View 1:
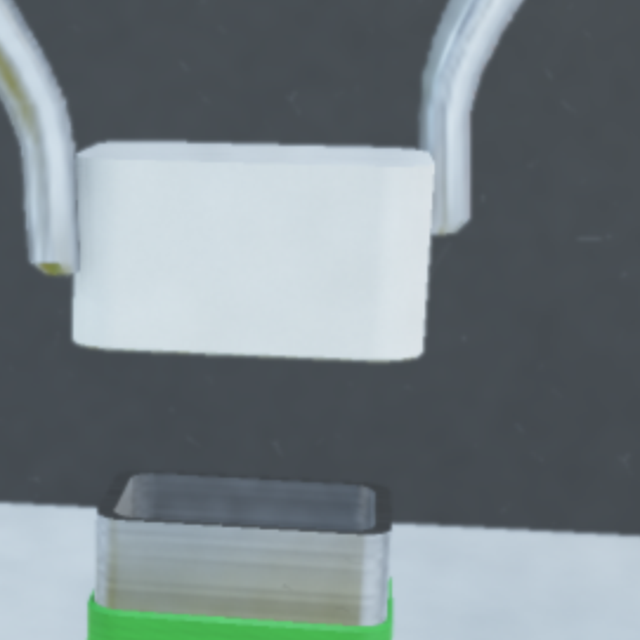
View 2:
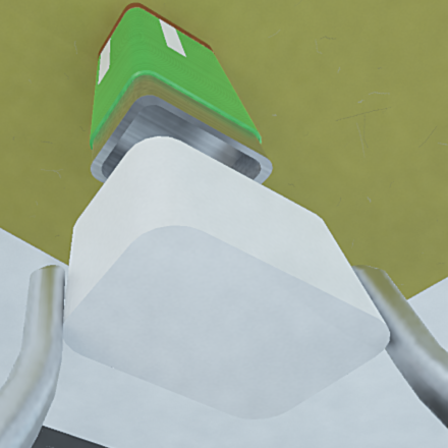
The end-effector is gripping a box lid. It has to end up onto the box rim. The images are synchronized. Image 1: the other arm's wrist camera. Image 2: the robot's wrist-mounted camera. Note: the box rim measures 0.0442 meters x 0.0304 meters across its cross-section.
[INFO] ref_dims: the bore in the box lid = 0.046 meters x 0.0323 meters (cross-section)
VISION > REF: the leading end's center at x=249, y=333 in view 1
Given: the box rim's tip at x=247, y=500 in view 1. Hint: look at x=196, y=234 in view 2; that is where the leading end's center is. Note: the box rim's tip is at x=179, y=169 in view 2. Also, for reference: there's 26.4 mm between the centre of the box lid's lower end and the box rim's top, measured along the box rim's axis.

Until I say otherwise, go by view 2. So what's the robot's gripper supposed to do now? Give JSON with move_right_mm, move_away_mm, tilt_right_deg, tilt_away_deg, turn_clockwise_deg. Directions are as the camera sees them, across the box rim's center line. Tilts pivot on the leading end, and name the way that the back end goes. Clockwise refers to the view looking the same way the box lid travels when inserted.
{"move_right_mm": -0.5, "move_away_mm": -0.5, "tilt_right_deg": 0, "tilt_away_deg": 0, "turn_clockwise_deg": 0}

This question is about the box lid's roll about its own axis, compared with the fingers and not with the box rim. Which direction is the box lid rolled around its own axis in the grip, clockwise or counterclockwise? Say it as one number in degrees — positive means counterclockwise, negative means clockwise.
-29.0
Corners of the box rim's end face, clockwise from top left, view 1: x=119, y=468, x=390, y=483, x=392, y=536, x=91, y=518
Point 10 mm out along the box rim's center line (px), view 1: x=249, y=438
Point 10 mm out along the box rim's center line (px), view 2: x=184, y=190
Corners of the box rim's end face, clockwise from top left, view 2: x=143, y=88, x=279, y=165, x=210, y=235, x=84, y=173
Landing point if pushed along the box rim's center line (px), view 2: x=181, y=170
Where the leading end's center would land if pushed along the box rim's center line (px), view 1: x=242, y=500

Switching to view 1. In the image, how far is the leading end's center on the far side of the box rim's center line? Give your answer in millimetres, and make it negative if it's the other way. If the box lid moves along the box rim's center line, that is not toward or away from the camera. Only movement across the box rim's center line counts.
0.0
